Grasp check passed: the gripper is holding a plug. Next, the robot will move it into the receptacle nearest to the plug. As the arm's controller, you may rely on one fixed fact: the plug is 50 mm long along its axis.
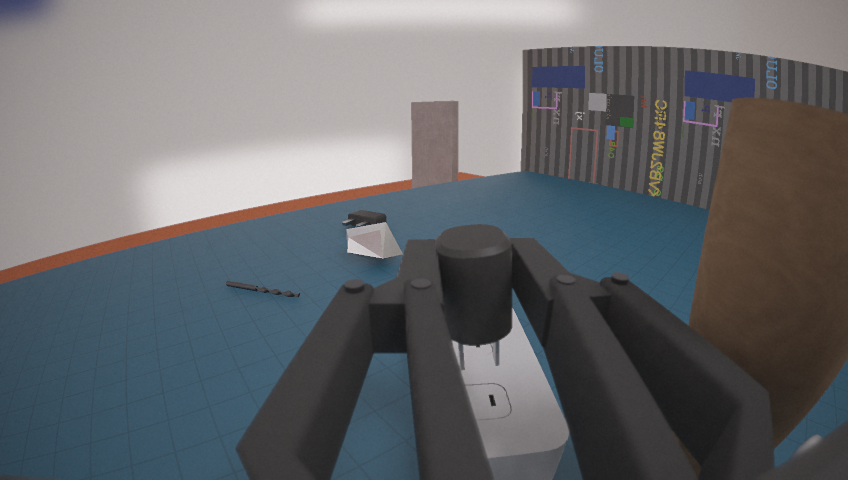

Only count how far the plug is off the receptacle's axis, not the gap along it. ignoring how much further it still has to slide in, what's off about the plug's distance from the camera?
it's too far
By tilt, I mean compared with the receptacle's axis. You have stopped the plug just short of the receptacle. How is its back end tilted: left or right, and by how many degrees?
Left, 5.6°
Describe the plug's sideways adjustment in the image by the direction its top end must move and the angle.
Right, 5.6°
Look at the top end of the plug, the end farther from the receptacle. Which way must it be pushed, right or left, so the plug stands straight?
Right
